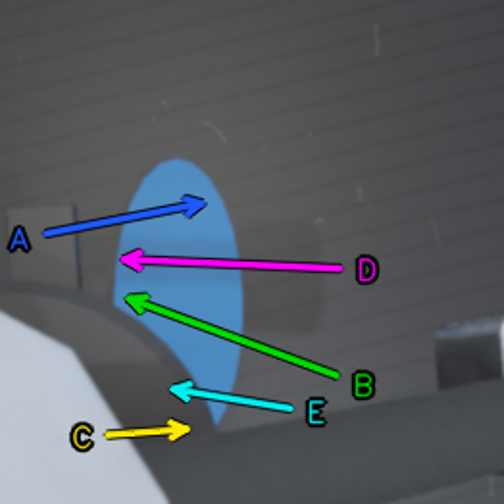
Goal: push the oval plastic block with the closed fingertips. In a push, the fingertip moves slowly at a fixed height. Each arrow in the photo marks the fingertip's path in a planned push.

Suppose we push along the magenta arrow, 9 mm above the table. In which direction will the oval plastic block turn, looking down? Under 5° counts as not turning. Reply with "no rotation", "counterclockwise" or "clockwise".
counterclockwise
